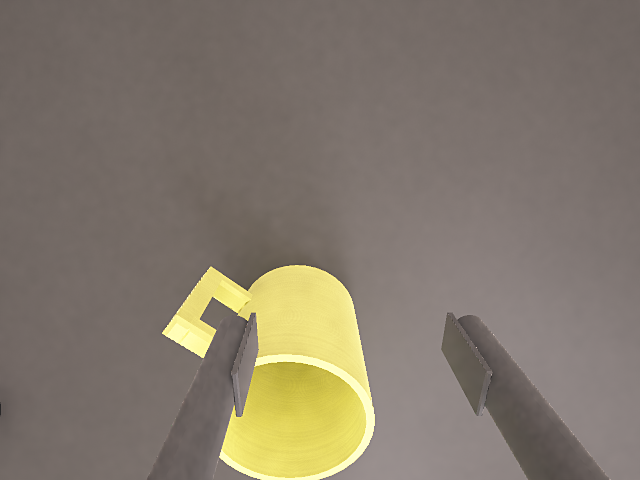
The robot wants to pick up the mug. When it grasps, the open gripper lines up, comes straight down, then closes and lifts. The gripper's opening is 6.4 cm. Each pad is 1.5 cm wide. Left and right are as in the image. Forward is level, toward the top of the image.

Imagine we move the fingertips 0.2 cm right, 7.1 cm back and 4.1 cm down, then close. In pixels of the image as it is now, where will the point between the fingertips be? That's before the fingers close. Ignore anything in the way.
(342, 395)

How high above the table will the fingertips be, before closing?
4.7 cm

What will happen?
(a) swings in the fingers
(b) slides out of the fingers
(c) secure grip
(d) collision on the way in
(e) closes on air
c

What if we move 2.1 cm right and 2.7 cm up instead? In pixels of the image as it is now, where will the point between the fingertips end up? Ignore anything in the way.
(437, 392)

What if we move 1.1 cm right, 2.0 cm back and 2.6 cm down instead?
(369, 333)

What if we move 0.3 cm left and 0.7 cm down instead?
(339, 319)

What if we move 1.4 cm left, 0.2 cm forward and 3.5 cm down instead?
(312, 278)

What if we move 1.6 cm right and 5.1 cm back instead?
(387, 437)

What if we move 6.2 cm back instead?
(345, 457)

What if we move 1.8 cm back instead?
(349, 372)

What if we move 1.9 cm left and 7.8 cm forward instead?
(287, 79)
